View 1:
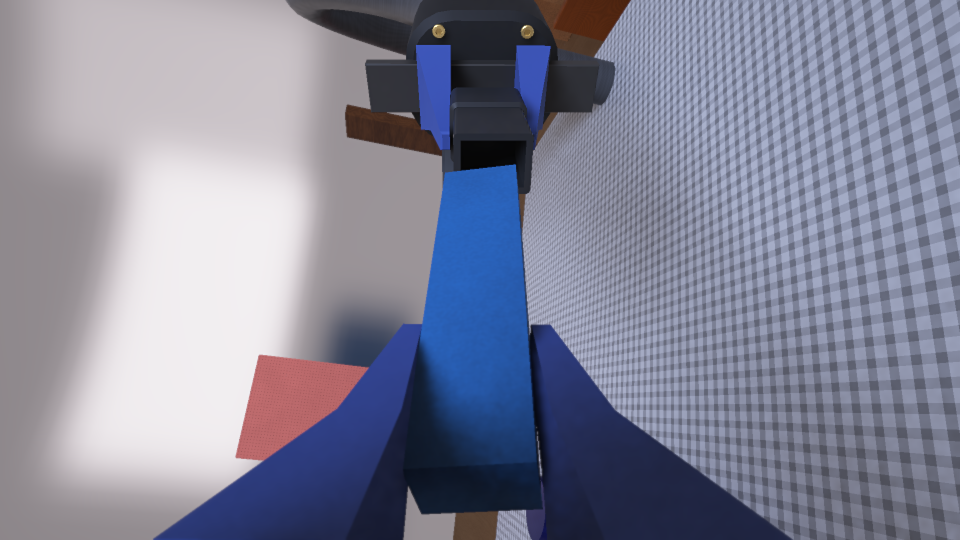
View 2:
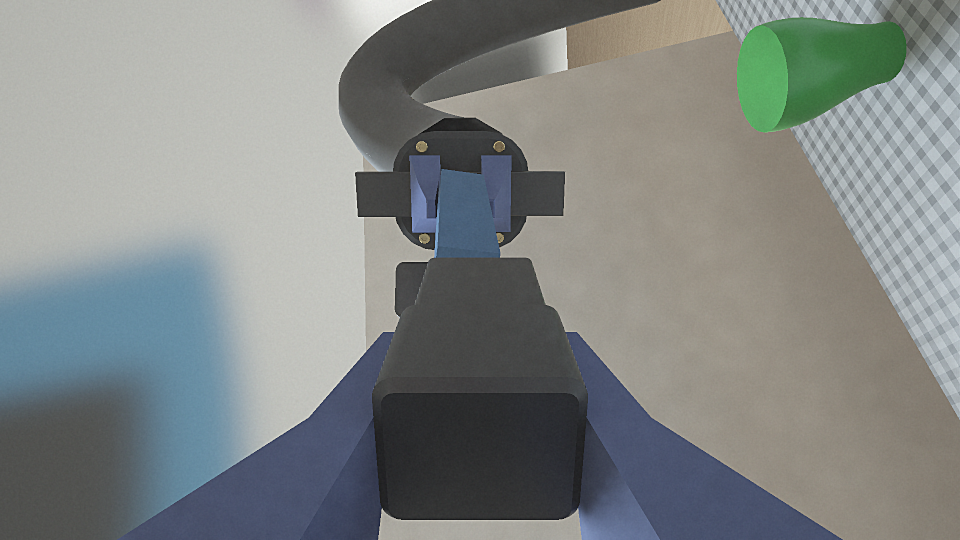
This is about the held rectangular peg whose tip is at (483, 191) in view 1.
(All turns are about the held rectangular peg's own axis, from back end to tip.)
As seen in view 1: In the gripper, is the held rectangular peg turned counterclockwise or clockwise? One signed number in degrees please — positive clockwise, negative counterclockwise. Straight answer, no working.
-8

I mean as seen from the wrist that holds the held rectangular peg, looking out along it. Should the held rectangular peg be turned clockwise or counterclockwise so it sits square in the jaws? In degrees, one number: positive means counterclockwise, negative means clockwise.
-8
